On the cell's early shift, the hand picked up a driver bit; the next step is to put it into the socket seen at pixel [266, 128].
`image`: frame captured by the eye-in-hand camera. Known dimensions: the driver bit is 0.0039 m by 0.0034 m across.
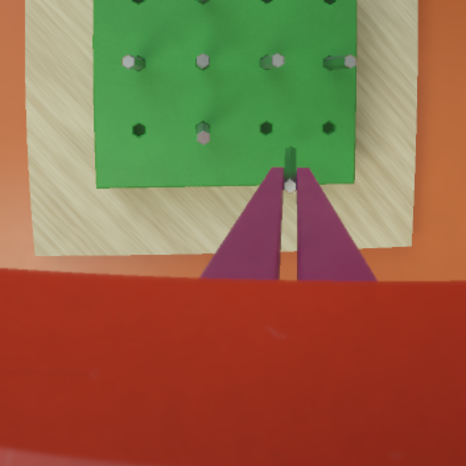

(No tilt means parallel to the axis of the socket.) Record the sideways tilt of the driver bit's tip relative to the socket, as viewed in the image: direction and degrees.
Right, 8°
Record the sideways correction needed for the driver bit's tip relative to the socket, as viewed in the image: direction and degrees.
Left, 8°
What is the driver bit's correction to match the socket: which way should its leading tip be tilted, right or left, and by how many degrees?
Left, 8 degrees
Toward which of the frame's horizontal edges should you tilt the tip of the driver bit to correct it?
Toward the bottom edge
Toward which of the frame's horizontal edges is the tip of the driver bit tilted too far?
Toward the top edge
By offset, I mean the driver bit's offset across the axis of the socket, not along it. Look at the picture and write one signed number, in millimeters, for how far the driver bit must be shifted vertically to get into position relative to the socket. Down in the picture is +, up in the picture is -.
-6.5 mm
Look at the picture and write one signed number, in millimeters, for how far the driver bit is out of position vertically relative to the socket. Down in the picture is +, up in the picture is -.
+6.5 mm
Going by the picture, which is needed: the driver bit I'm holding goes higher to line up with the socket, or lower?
higher
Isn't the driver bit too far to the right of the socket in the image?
Yes
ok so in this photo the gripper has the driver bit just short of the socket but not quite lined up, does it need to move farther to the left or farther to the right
farther to the left
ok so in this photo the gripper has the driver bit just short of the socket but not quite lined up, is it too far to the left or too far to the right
too far to the right
